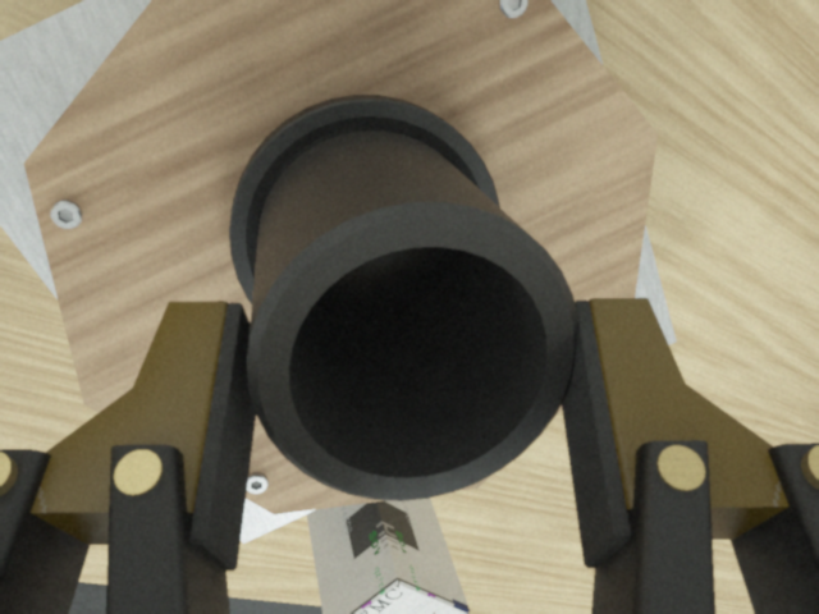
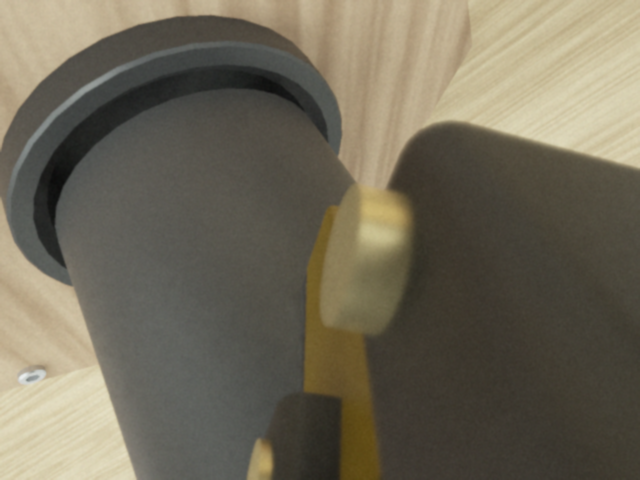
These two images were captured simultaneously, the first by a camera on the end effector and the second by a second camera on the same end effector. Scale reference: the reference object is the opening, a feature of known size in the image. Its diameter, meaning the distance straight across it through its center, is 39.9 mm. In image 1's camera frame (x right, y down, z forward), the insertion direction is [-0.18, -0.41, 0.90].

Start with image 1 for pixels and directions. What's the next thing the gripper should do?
It's lined up and straight, so guide it straight in.
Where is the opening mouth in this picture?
(370, 241)
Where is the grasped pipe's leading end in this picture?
(371, 244)
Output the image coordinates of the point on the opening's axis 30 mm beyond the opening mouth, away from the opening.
(396, 309)
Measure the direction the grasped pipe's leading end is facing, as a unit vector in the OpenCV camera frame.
[-0.18, -0.40, 0.90]
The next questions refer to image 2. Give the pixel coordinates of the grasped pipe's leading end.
(203, 202)
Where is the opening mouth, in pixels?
(198, 194)
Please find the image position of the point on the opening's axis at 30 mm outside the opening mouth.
(289, 368)
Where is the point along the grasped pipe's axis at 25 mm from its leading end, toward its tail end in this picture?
(277, 345)
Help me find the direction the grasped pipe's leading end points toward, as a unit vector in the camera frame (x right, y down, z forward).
[-0.48, -0.75, 0.46]
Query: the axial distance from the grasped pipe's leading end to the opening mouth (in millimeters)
1.7 mm
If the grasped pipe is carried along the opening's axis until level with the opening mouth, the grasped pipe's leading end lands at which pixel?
(198, 194)
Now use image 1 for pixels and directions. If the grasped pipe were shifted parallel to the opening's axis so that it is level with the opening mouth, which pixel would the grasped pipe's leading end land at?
(370, 241)
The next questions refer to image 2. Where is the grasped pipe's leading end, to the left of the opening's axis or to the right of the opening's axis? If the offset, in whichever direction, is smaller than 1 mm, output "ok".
ok
